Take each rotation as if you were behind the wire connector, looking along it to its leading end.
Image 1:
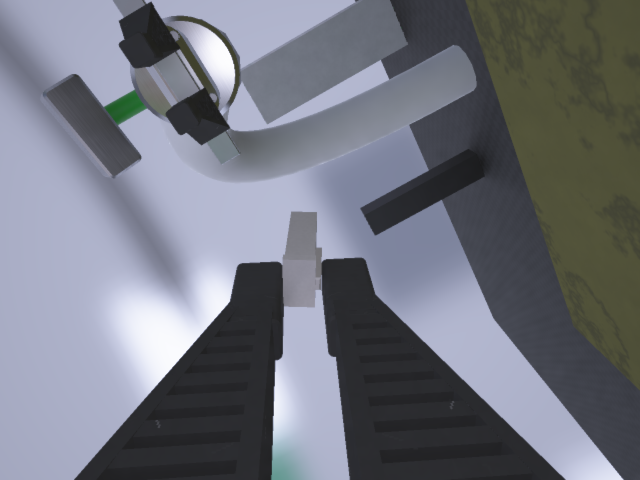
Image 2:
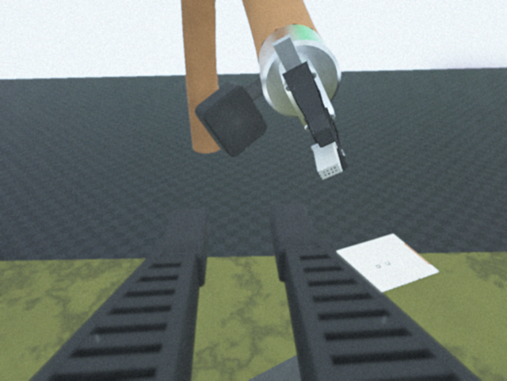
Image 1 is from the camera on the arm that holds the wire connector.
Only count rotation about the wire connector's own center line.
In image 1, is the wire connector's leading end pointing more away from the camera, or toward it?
away
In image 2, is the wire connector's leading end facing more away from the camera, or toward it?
toward
